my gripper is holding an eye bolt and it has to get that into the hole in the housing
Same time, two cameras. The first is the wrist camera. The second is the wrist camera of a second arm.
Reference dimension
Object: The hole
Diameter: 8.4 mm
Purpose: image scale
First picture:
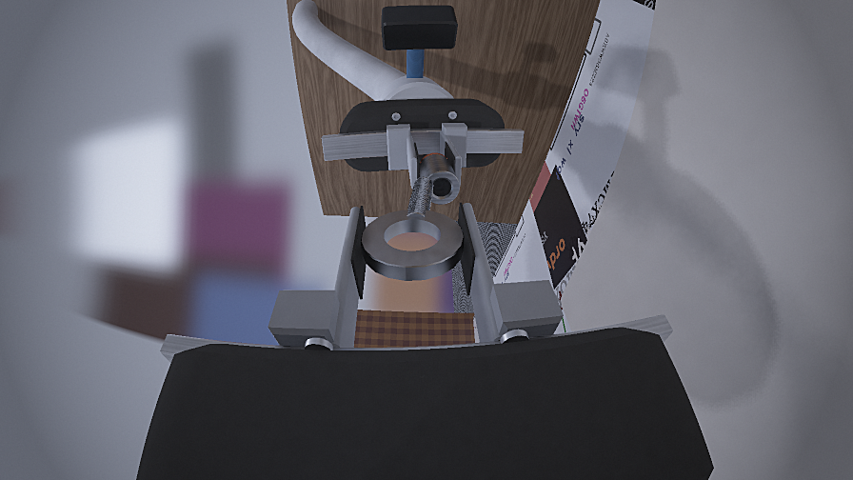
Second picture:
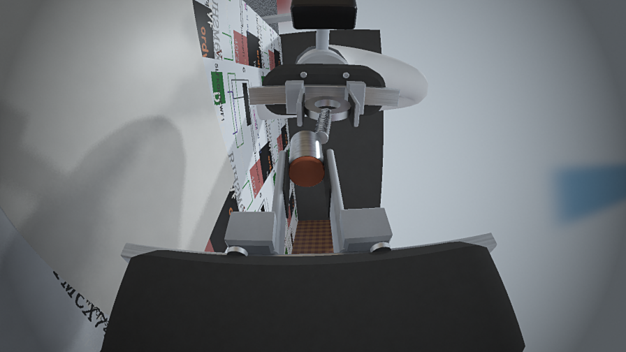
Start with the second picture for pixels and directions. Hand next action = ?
Swing the eye bolt's rear end 11 degrees left, pivoting on its tip. Shift the eye bolt 8 mm left and 2 mm farther from the camera. Then push it straight in.
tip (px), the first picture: [423, 185]
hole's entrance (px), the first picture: [441, 188]
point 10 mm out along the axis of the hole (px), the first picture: [445, 199]
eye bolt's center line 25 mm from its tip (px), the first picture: [417, 216]
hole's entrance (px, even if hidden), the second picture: [305, 143]
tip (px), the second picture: [320, 138]
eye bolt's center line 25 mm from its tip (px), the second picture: [325, 116]
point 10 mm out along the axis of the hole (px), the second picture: [305, 133]
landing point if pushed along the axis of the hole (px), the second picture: [320, 139]
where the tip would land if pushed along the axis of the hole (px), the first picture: [423, 184]
